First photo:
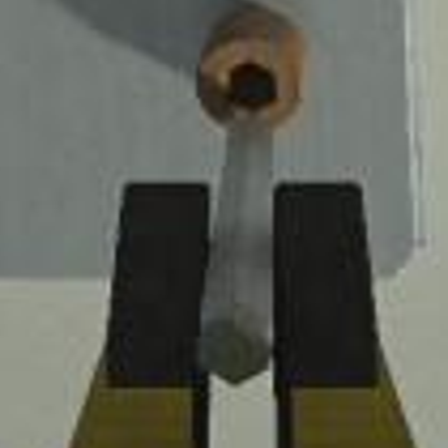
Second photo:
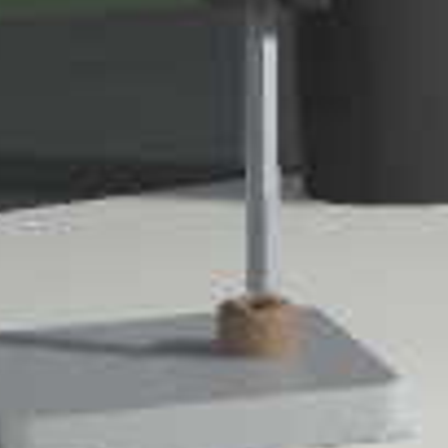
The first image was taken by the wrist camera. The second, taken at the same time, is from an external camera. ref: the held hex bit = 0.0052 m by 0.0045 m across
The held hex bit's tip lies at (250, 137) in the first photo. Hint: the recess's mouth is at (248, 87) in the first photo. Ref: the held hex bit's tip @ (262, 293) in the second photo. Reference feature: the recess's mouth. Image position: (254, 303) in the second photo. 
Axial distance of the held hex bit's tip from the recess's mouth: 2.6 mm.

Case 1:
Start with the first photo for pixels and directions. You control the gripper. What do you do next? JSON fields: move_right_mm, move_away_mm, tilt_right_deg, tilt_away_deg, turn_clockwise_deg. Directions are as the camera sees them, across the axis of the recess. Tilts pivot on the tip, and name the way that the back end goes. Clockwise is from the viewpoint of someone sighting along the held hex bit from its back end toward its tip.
{"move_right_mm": -1.5, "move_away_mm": -4.2, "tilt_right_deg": -1, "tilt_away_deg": 19, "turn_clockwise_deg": -4}
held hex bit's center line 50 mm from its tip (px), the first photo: (242, 253)
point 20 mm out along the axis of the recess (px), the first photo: (224, 182)
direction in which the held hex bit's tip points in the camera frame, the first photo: [0.02, 0.04, 1.00]
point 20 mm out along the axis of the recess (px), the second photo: (247, 175)
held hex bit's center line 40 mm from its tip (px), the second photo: (260, 30)
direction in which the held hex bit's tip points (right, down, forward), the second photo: [0.00, 1.00, 0.03]
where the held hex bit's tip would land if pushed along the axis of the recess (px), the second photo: (263, 310)
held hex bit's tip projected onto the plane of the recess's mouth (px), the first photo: (253, 126)
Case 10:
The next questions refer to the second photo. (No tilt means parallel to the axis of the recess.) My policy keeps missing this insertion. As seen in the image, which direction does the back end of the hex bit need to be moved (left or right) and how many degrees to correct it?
Left, 2.3 degrees
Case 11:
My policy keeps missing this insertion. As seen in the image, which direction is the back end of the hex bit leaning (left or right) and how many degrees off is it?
Right, 2.3 degrees
